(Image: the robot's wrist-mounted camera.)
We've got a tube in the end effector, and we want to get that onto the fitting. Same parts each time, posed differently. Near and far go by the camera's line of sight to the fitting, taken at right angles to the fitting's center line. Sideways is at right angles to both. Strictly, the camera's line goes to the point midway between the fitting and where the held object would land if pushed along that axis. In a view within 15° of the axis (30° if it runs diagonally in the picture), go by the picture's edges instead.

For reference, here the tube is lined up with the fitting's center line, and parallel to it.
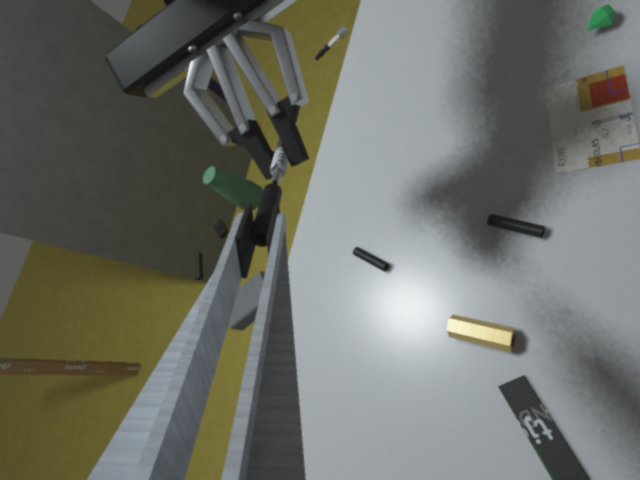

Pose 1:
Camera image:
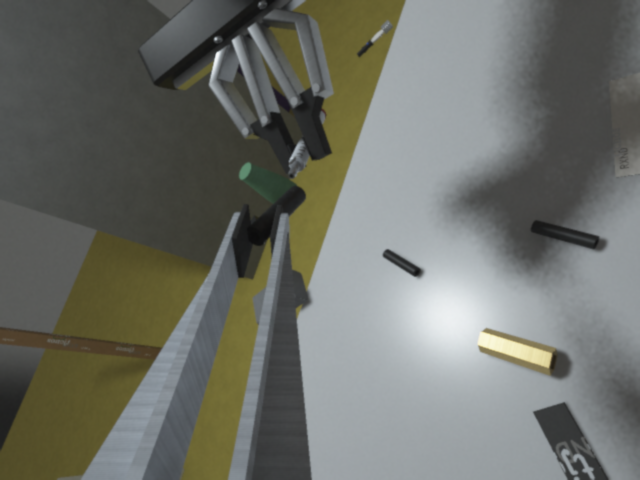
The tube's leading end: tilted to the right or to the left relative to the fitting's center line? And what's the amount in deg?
15° right
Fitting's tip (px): [291, 176]
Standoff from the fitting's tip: 7.7 mm

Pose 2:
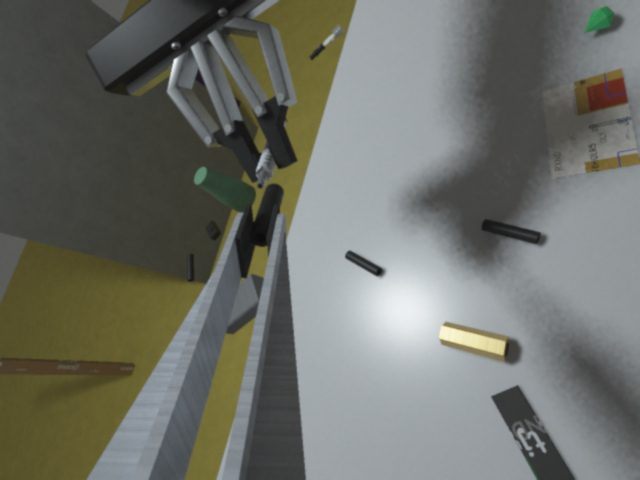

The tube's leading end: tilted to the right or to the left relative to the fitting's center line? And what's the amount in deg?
2° right
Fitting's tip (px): [260, 186]
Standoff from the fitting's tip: 1.6 mm

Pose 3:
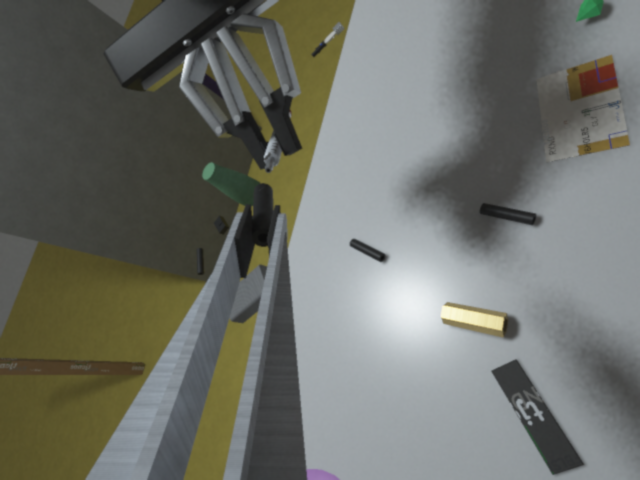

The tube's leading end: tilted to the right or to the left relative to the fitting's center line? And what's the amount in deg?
8° left
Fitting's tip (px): [268, 170]
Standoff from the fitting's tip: 21.1 mm

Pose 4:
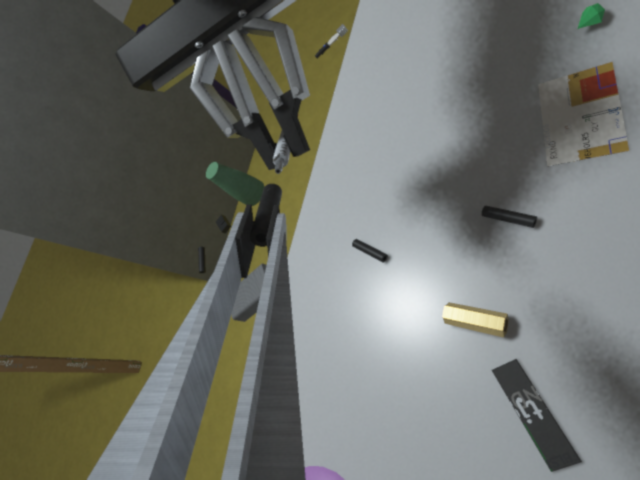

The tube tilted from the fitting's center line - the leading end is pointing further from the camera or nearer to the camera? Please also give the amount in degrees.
0°

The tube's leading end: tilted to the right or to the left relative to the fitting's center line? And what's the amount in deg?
0°
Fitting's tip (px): [277, 171]
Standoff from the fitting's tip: 24.4 mm

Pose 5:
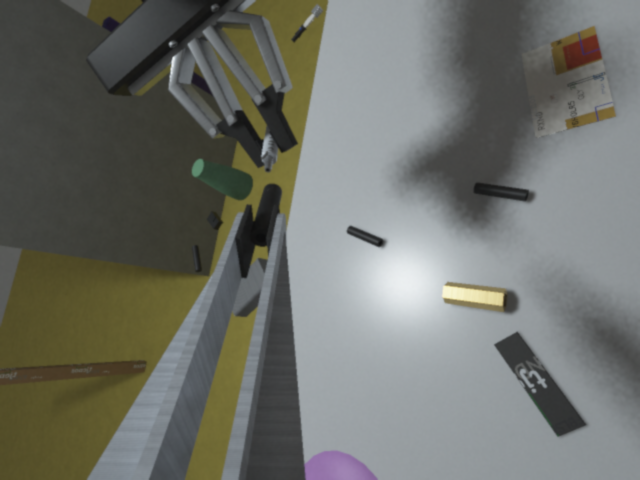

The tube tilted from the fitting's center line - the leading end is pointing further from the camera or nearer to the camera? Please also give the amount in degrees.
2° further

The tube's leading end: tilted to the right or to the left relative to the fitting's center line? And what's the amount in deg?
5° right
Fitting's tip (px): [267, 169]
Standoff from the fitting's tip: 21.6 mm

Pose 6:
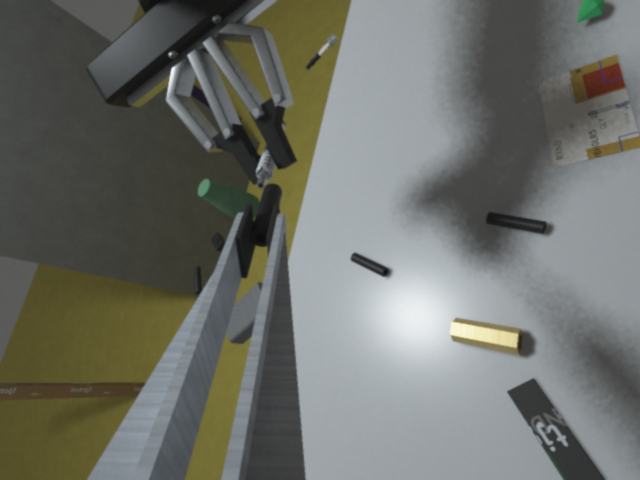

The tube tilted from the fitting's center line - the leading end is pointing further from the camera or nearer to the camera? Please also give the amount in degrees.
2° nearer

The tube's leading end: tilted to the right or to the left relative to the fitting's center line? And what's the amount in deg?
0°
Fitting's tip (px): [260, 185]
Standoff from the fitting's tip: 3.1 mm

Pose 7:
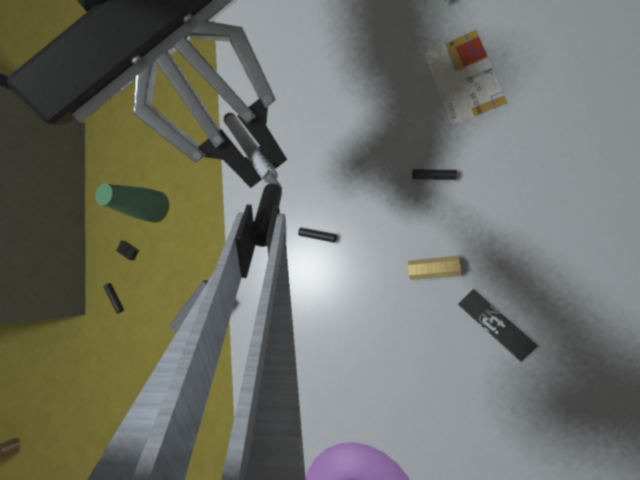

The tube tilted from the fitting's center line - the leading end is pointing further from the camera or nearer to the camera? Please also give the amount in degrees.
16° further

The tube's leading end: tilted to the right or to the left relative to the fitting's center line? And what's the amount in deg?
22° right
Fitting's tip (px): [279, 189]
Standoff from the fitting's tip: 4.8 mm
